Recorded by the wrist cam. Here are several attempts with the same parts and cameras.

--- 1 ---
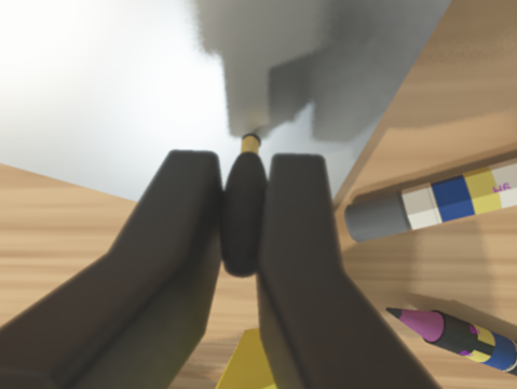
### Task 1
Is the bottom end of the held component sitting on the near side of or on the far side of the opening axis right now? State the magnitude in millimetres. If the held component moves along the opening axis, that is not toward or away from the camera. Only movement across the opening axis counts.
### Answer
near side, 1.3 mm

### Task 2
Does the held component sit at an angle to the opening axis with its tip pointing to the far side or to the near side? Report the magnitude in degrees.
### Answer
far side, 1 deg

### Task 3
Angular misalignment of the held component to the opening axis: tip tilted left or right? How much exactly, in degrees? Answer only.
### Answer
left, 5 deg

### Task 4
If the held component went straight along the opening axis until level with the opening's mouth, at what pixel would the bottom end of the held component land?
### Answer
(251, 136)

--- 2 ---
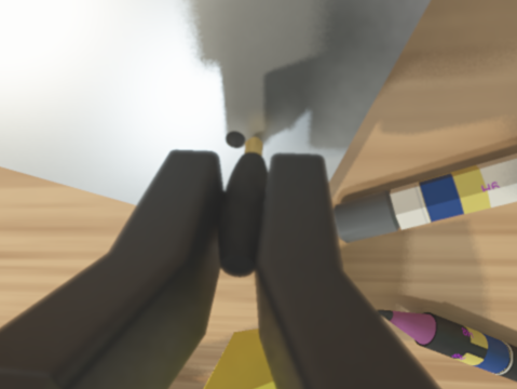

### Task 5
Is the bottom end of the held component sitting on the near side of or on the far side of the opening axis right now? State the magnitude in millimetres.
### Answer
near side, 0.9 mm

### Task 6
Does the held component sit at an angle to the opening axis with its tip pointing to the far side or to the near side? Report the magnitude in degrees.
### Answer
far side, 1 deg

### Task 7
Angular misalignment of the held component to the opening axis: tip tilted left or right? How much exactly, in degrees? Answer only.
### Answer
left, 2 deg

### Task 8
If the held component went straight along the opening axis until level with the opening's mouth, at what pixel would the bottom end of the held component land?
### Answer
(255, 140)

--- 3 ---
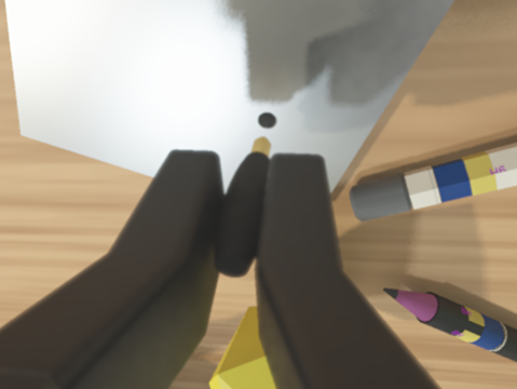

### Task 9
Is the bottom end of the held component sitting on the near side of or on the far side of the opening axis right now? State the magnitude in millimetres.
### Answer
near side, 1.1 mm

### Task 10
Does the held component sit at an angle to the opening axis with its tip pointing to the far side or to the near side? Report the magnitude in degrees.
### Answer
0 deg

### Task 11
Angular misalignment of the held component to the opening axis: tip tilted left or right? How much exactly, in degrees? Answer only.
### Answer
right, 2 deg

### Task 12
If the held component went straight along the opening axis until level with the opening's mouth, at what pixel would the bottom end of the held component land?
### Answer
(267, 116)

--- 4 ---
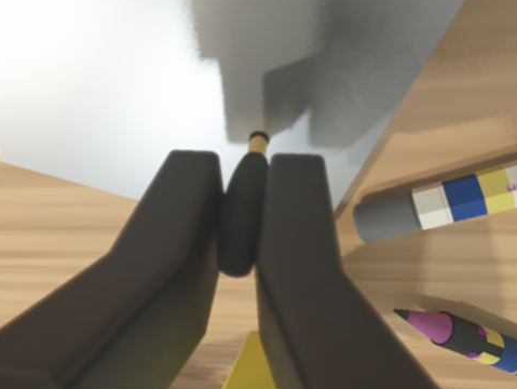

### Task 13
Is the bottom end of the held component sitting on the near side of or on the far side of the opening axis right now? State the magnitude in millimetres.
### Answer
0.0 mm

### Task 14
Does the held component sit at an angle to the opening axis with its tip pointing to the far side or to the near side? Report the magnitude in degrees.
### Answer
0 deg

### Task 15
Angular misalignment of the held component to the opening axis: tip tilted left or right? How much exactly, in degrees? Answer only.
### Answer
0 deg

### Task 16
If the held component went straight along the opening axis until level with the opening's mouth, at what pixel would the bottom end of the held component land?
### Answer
(259, 140)

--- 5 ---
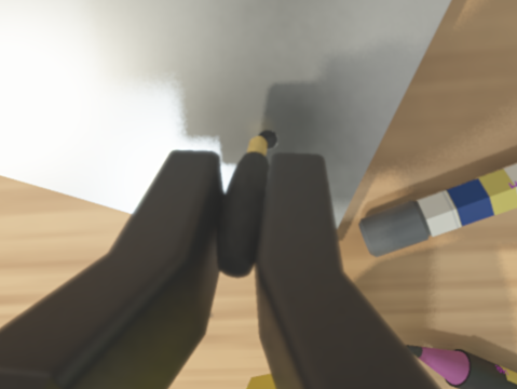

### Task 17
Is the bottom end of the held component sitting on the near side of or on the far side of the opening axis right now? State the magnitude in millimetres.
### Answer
near side, 0.2 mm

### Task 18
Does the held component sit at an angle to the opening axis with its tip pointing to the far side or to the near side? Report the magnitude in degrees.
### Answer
near side, 14 deg

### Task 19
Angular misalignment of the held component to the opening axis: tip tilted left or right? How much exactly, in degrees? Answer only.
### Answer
right, 2 deg

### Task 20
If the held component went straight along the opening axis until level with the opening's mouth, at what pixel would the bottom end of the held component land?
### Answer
(259, 137)

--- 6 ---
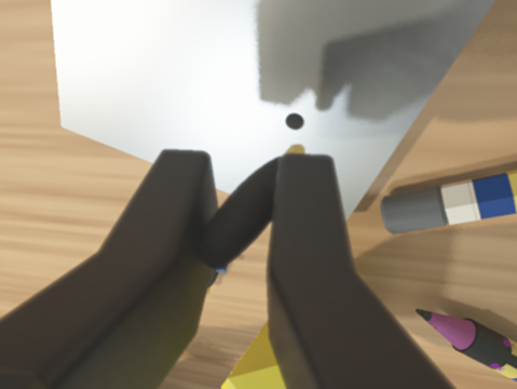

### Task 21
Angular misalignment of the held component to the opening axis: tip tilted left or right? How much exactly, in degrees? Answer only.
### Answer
right, 14 deg

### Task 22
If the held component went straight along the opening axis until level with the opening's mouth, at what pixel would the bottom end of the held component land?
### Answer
(307, 125)

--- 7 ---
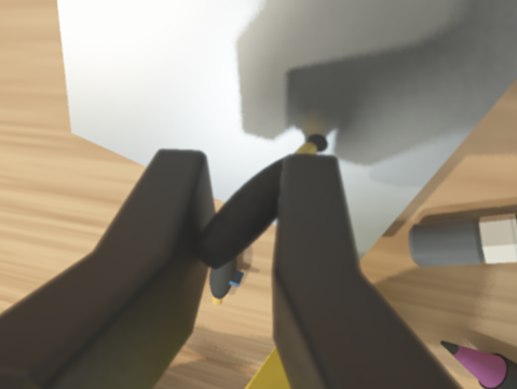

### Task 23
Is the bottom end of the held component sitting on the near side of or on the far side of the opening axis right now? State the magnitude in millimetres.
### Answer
far side, 0.9 mm

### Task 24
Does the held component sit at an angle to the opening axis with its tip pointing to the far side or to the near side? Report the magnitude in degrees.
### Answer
near side, 4 deg

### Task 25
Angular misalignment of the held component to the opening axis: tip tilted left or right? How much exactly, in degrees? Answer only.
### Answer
right, 15 deg

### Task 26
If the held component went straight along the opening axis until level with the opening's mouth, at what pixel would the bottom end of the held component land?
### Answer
(312, 146)

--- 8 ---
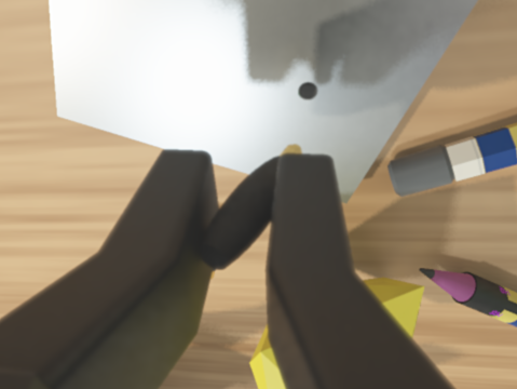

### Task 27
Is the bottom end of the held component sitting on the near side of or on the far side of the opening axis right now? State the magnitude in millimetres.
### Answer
far side, 4.6 mm

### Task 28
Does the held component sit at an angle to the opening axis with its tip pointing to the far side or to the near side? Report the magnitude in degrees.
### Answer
far side, 3 deg

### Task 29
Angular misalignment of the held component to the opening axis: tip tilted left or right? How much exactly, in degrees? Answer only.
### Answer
right, 20 deg

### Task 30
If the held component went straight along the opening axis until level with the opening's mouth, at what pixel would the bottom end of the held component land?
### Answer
(299, 110)
